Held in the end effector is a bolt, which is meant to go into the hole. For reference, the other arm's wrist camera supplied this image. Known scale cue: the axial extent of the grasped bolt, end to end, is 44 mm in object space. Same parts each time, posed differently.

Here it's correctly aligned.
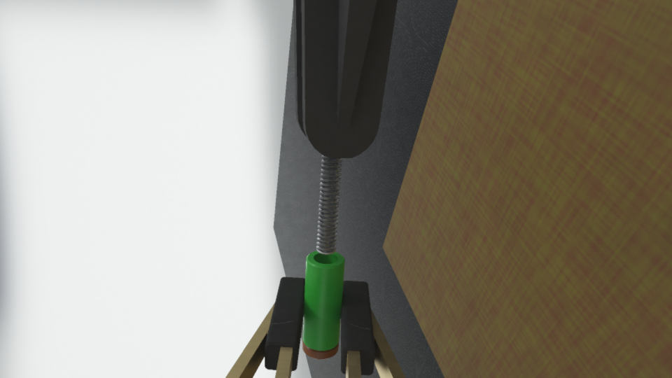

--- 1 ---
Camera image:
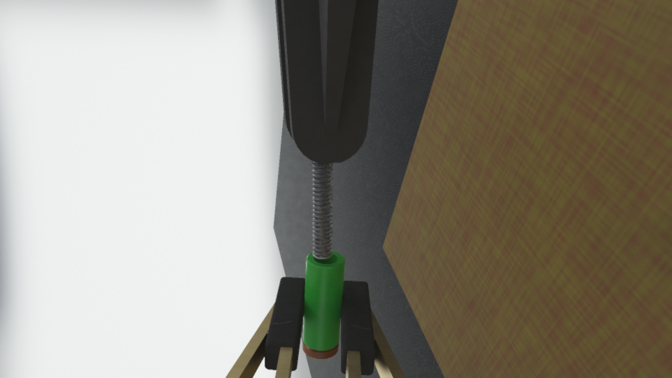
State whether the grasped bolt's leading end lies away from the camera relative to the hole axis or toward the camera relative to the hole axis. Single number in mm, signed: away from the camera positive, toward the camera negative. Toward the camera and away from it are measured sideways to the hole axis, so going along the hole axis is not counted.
-1

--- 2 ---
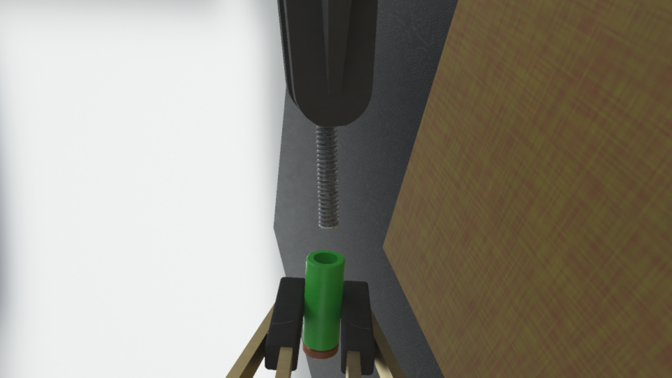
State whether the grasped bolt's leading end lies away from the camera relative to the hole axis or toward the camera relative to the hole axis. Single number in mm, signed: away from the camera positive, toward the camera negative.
-1

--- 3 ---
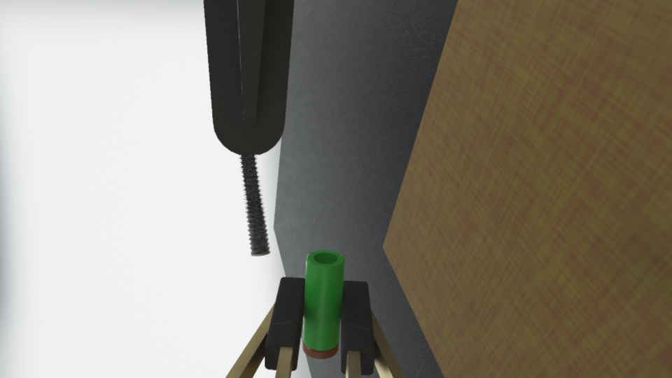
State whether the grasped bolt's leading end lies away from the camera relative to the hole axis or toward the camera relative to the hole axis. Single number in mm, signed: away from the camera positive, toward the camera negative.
0

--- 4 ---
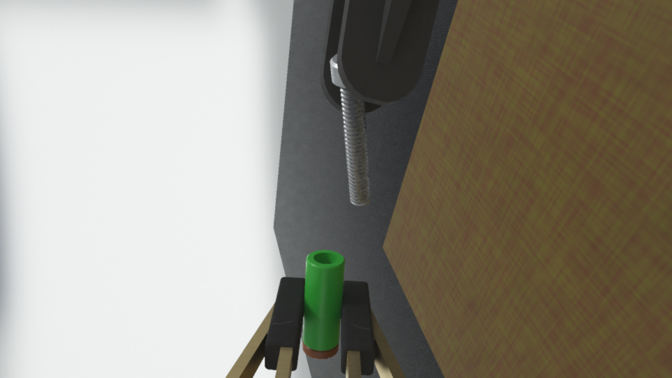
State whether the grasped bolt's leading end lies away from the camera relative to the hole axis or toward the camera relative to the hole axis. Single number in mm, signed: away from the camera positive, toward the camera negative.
5

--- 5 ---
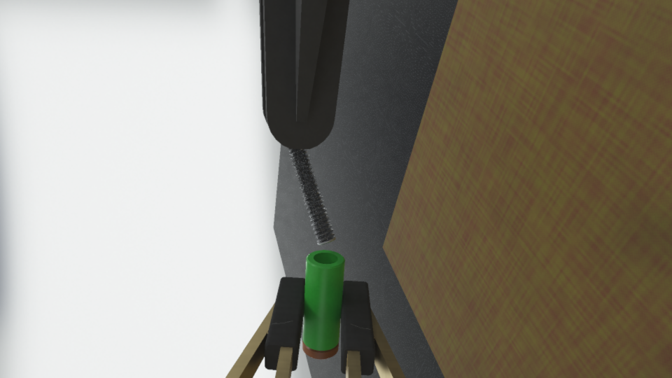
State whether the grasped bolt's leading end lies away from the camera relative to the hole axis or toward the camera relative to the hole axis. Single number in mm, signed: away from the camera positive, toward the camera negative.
4

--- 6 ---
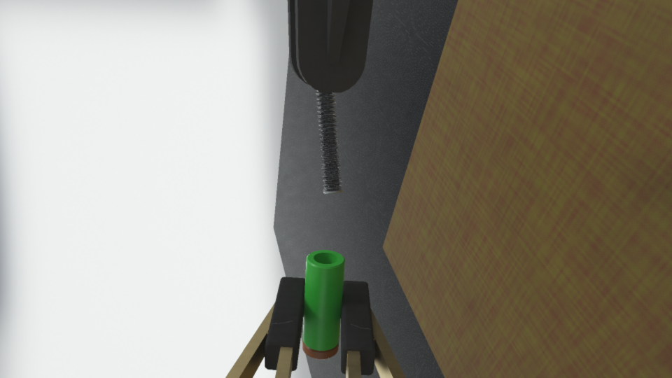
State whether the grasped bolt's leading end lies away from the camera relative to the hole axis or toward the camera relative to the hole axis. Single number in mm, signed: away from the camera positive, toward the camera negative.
8

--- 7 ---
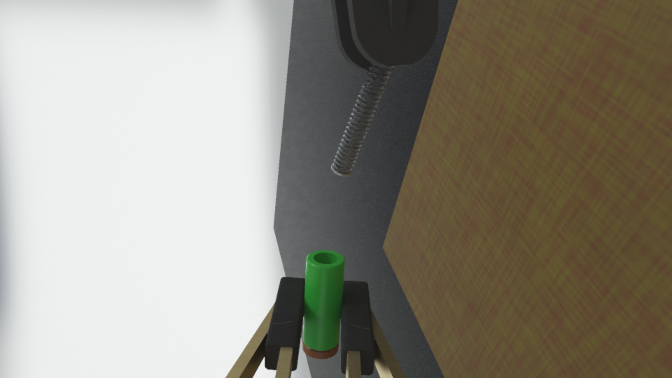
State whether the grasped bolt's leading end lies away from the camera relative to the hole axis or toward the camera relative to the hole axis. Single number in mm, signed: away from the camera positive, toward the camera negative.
1
